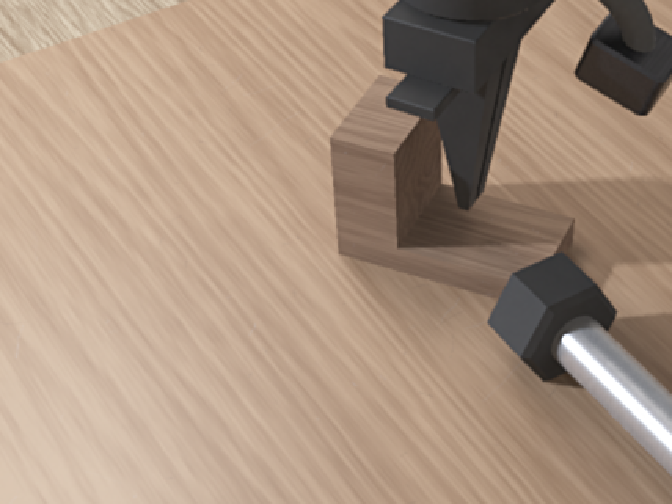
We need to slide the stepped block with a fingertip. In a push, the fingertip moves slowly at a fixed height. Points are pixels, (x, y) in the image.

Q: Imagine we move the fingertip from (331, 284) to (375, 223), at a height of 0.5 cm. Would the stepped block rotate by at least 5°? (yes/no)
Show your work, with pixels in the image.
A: In the image, it goes mostly up.
The center of mass is at (419, 195). Projected to the push's height, it's at (420, 230).
The push's line passes left of the center of mass.
Pushing up, left of the center of mass, turns it clockwise.
Answer: yes
